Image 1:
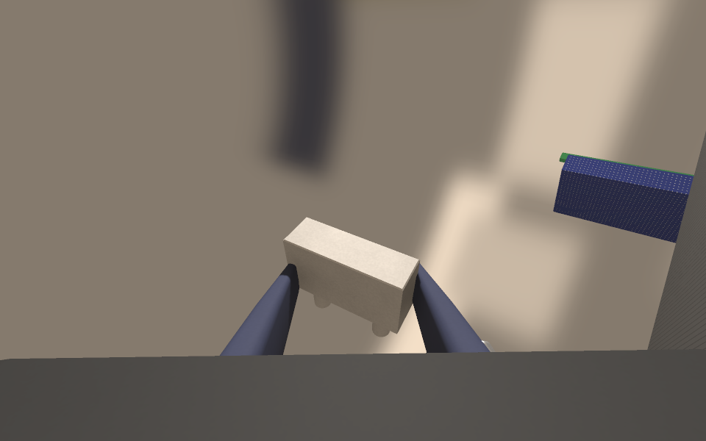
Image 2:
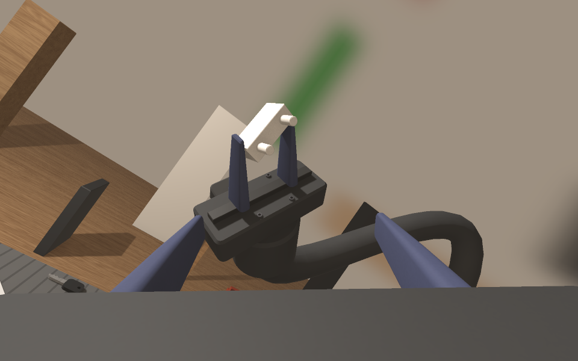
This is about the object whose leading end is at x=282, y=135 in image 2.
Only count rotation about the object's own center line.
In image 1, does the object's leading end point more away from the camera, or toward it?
away
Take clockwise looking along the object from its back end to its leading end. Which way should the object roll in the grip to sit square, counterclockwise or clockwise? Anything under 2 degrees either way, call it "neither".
counterclockwise
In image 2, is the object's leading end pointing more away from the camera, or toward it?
toward
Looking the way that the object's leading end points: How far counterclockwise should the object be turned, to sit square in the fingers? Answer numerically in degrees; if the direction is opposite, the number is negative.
30
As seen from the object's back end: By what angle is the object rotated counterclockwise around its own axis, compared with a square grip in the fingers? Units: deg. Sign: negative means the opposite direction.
-30
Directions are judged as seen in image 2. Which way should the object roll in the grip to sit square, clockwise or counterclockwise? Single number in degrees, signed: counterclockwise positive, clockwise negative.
-30
